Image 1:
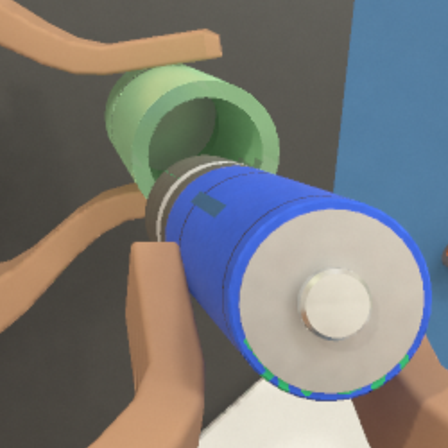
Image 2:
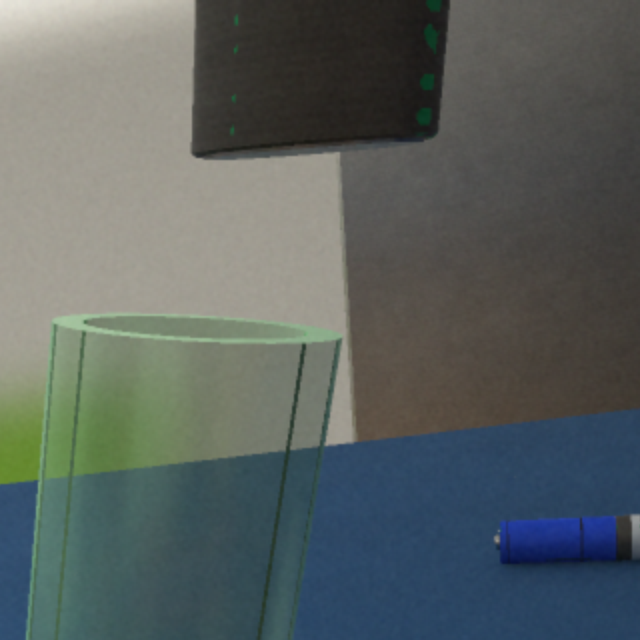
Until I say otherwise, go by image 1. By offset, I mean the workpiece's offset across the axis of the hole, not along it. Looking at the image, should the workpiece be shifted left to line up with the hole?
No
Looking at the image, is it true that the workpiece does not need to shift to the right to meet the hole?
No
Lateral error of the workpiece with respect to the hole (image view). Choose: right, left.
Left
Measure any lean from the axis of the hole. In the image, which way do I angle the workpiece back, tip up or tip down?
Tip up
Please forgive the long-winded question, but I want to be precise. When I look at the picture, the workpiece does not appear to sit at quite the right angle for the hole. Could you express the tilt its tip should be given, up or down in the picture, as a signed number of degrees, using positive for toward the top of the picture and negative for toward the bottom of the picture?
+5°
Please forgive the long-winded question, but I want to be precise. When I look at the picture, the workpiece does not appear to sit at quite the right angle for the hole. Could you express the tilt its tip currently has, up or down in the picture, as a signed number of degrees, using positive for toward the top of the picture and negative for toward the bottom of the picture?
-5°
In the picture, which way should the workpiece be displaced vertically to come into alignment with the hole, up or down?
Up
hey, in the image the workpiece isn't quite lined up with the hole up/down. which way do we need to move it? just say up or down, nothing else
up
